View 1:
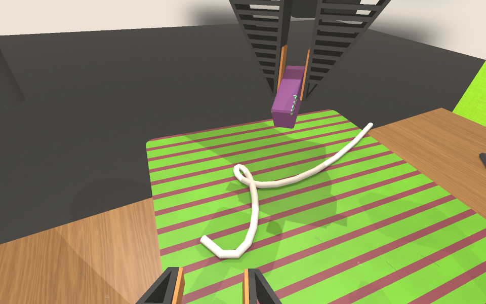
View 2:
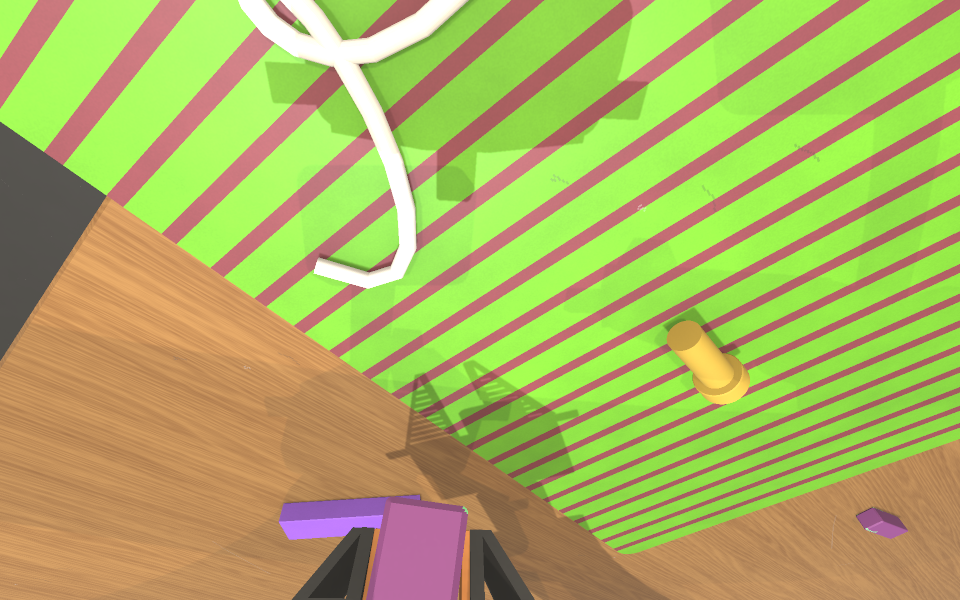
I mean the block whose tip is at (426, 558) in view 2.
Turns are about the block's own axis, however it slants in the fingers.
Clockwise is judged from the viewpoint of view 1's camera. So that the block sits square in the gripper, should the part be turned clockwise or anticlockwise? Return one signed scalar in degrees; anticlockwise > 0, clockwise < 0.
-6

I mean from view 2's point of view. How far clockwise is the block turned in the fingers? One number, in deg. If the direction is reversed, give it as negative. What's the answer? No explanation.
6
